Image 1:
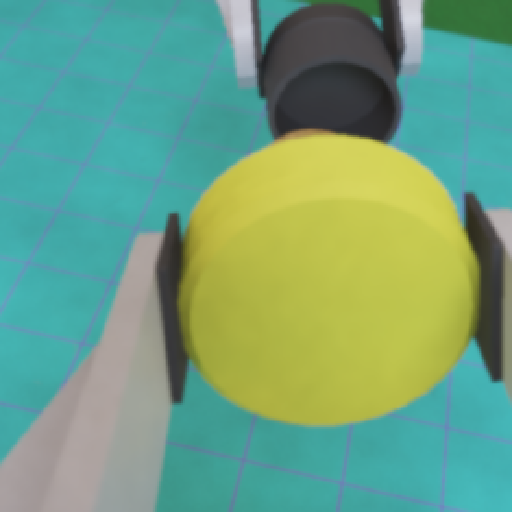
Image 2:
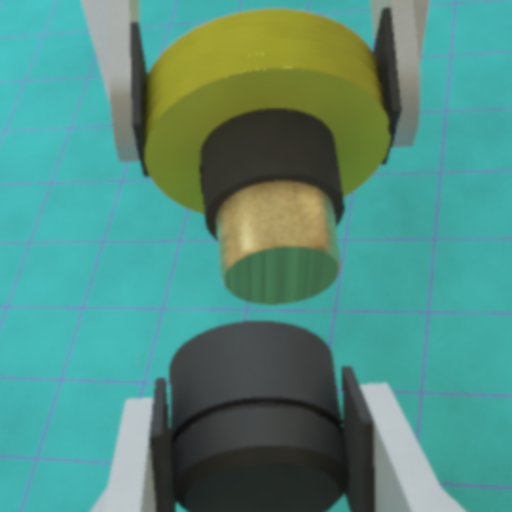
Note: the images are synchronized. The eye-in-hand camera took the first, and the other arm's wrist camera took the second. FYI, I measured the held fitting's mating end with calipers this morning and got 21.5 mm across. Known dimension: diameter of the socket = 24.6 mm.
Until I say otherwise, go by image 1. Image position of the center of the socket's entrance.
(335, 114)

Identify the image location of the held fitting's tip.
(308, 178)

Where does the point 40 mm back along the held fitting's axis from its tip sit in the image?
(330, 306)

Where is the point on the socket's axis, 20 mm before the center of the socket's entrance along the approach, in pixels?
(345, 173)

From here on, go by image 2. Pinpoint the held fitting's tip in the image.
(281, 276)

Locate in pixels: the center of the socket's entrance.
(251, 368)

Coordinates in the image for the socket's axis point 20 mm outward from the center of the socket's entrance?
(243, 273)

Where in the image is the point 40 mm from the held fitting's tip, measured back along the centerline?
(261, 101)

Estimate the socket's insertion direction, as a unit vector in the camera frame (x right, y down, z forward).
[0.04, 0.81, -0.58]

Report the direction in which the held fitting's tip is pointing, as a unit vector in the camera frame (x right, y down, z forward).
[0.06, 0.88, -0.47]

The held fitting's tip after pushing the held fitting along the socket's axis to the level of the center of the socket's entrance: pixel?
(291, 368)

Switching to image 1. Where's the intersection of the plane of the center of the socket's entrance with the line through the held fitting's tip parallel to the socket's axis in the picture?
(301, 120)

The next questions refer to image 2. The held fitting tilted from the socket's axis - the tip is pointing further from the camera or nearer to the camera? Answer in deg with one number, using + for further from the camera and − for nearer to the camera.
7

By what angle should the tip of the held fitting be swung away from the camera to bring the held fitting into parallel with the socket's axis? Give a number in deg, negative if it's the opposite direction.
-7

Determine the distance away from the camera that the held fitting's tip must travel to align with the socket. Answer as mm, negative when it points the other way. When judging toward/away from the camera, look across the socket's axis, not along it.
-1

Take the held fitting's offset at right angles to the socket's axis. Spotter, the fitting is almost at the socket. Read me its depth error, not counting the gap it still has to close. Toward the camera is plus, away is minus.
-1 mm

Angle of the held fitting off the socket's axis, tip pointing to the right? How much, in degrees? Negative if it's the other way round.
0

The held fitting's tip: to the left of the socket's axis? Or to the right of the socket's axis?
Right

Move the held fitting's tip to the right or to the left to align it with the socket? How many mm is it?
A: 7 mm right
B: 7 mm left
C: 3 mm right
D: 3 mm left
B

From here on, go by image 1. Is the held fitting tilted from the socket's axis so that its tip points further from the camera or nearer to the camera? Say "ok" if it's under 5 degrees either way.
Further

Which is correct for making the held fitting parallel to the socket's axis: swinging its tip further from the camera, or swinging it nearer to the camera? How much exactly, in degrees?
Nearer, 7 degrees
